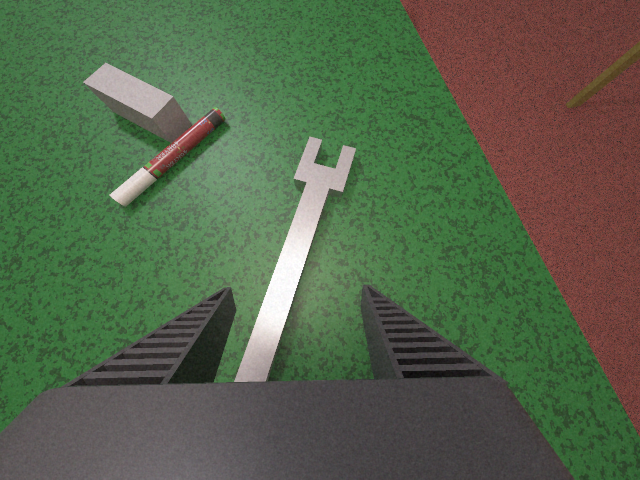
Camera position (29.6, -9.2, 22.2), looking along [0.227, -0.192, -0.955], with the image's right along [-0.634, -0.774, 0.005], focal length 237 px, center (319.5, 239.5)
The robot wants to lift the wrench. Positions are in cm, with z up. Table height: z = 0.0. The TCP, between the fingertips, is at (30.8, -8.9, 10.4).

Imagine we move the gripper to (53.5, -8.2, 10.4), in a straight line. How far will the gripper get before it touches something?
All the way
